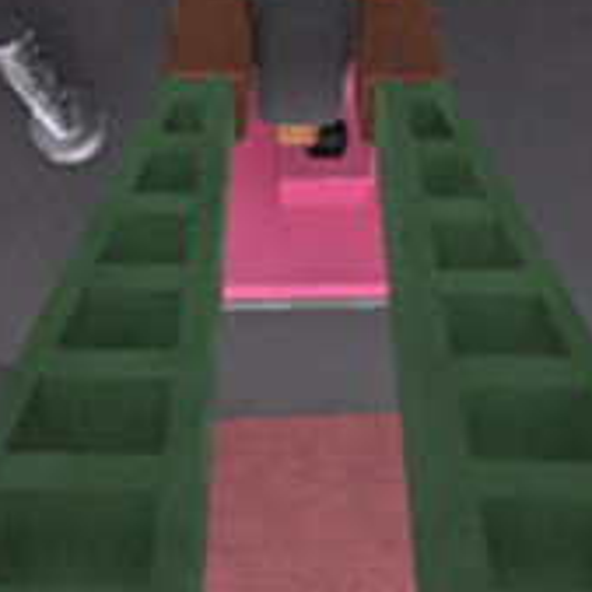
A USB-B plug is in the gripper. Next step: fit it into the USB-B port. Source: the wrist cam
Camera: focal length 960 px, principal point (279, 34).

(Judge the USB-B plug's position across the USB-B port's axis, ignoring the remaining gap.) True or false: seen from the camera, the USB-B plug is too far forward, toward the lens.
True
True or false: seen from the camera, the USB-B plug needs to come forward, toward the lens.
False
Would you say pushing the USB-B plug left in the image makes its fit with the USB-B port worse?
Yes
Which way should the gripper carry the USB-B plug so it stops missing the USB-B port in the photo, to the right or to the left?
It should carry it to the right.
